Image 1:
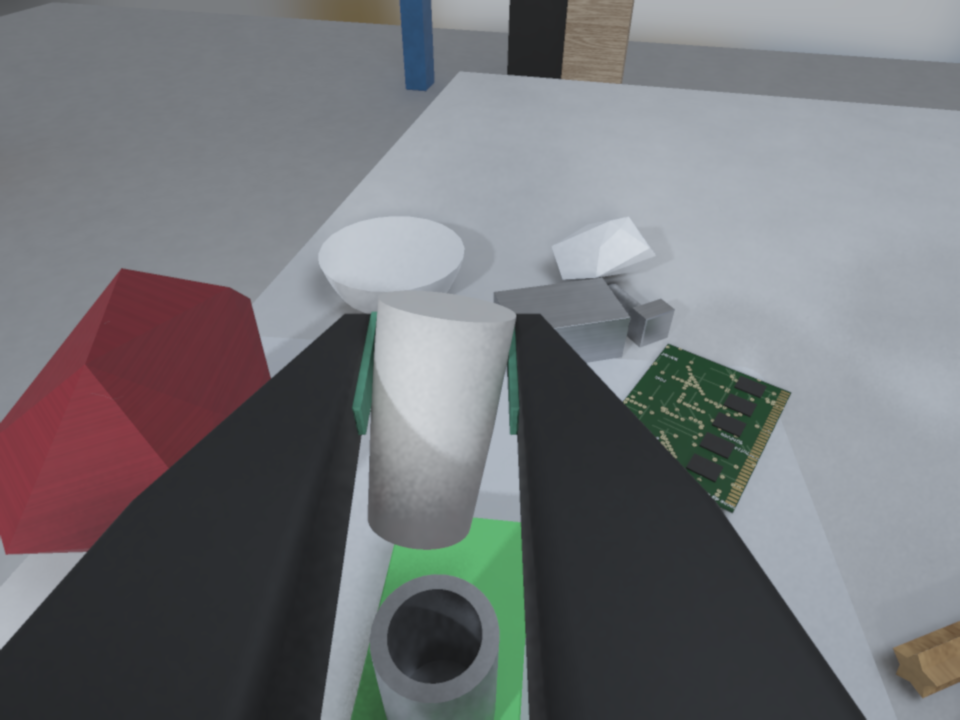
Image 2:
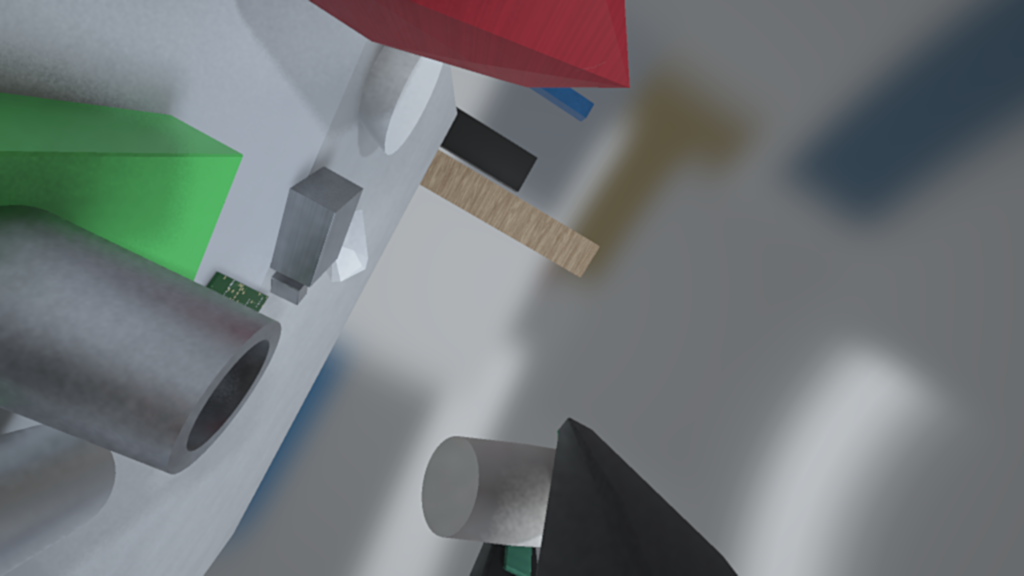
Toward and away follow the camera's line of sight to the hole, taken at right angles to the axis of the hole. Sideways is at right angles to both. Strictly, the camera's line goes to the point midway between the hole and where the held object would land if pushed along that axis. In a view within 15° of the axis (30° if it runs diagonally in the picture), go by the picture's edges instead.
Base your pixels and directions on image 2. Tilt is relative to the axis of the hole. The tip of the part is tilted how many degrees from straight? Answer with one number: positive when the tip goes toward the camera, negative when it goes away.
+23.5°
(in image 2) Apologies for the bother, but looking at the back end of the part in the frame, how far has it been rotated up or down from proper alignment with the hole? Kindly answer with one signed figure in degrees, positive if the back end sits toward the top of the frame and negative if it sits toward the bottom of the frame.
+12.4°
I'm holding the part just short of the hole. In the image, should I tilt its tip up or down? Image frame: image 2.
Up
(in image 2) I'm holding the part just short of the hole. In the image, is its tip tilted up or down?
Down
